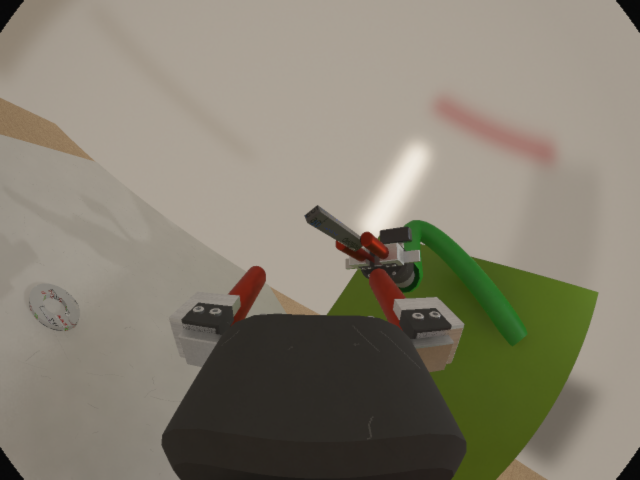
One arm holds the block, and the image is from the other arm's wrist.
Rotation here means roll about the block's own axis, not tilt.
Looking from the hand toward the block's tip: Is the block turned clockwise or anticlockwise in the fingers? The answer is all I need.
clockwise
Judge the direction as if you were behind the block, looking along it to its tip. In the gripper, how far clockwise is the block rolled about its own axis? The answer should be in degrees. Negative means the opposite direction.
28
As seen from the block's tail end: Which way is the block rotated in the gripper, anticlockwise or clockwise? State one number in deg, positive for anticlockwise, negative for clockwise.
-28
